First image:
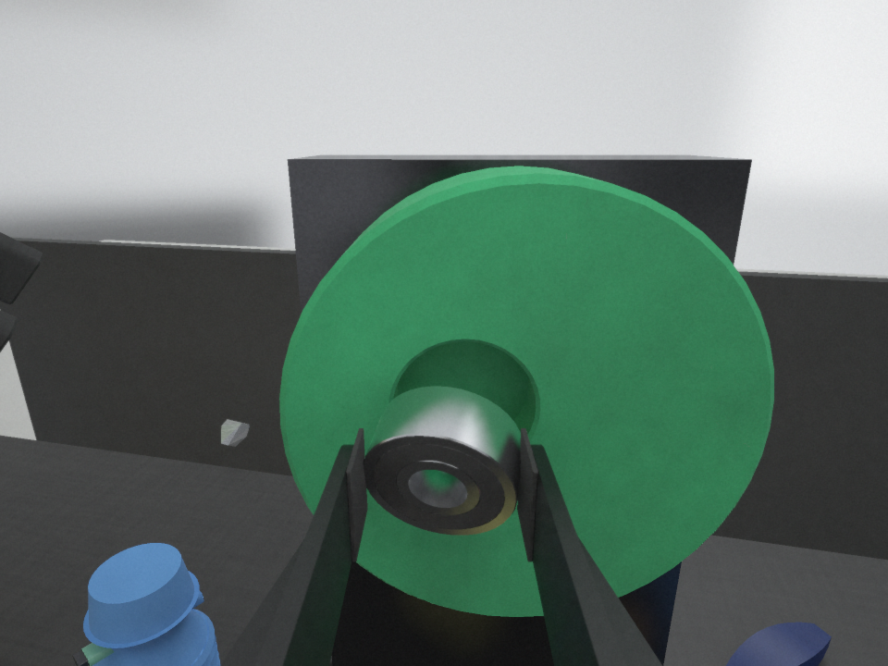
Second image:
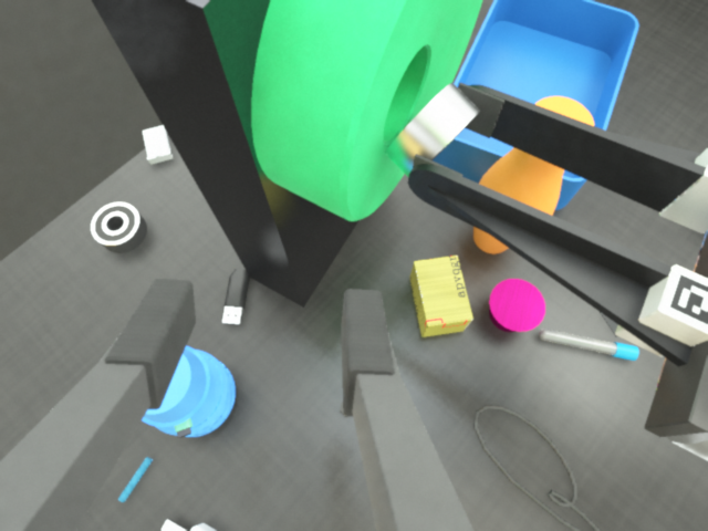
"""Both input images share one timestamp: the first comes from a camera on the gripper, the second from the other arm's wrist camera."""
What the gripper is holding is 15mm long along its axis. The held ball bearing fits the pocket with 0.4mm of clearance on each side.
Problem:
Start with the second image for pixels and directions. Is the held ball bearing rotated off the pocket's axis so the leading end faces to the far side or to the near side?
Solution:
Near side

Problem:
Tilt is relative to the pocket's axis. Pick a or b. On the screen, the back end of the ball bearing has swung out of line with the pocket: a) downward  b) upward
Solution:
a

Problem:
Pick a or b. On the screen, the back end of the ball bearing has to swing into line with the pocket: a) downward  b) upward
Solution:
b

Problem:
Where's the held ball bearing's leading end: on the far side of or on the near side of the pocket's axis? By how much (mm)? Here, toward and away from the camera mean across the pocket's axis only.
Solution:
1.3 mm to the far side

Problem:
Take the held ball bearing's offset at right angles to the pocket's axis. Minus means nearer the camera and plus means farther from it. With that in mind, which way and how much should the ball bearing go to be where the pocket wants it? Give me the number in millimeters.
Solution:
-1.3 mm
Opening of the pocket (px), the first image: x=464, y=410
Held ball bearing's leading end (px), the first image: x=450, y=439
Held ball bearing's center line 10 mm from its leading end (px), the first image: x=441, y=472
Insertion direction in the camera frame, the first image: [0.01, -0.33, 0.94]
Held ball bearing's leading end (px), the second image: x=417, y=118
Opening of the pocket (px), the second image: x=407, y=97
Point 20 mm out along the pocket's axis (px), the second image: x=455, y=118
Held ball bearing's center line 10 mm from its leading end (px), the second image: x=436, y=137
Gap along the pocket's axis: 6.8 mm
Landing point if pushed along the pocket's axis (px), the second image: x=402, y=111
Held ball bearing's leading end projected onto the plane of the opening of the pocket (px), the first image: x=450, y=426

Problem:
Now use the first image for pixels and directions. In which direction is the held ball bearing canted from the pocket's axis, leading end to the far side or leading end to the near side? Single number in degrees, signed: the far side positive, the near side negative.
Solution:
-18
